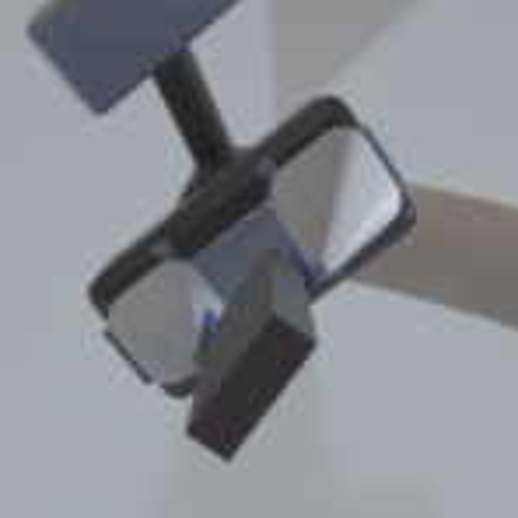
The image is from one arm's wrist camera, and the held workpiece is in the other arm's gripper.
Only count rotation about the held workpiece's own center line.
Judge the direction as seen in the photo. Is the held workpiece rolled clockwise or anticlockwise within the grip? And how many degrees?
Anticlockwise, 17°
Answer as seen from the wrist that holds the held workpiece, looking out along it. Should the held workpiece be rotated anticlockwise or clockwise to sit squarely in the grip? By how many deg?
Anticlockwise, 17°
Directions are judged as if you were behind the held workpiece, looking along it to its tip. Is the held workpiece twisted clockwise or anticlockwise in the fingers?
Clockwise
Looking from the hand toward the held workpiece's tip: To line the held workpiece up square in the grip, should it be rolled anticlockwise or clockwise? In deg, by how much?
Anticlockwise, 17°
